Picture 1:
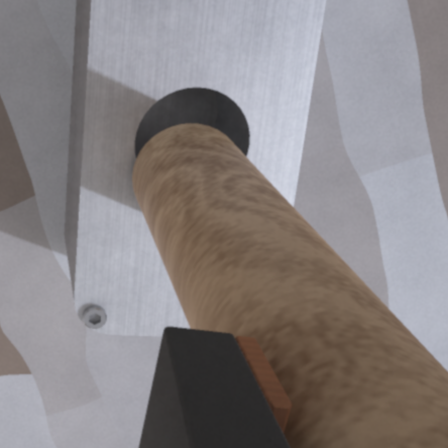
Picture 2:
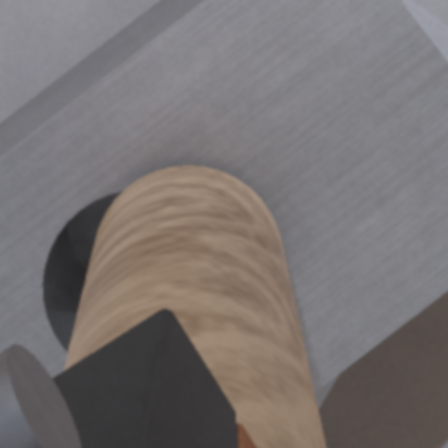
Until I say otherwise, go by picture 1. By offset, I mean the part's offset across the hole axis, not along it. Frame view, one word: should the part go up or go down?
up
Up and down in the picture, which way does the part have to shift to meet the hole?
Up
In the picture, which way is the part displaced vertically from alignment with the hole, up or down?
Down
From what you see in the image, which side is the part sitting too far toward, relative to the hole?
The left
